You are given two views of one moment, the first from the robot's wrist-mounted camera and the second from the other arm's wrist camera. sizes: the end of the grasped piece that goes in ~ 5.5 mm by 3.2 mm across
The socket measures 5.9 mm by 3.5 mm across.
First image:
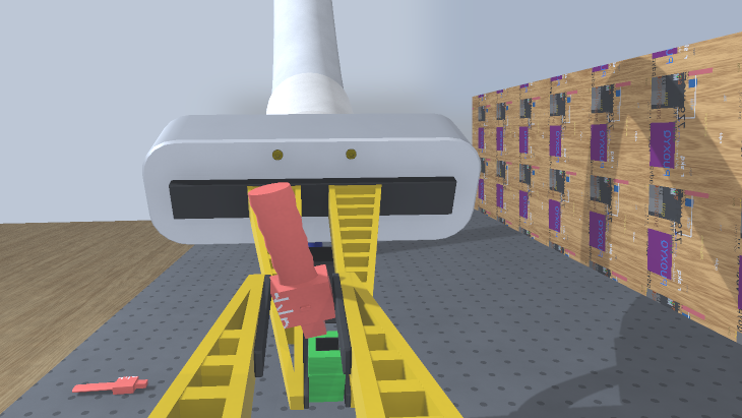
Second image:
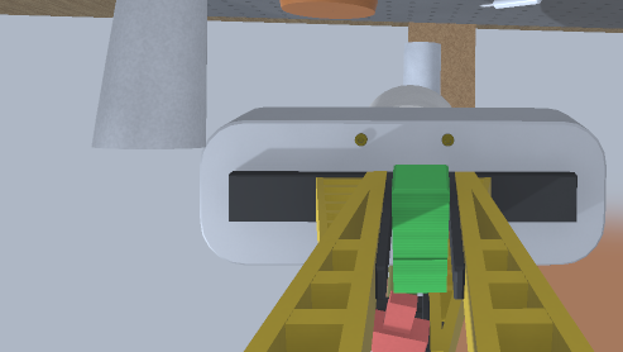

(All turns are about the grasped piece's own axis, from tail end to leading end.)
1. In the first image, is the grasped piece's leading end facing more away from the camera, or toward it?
Away
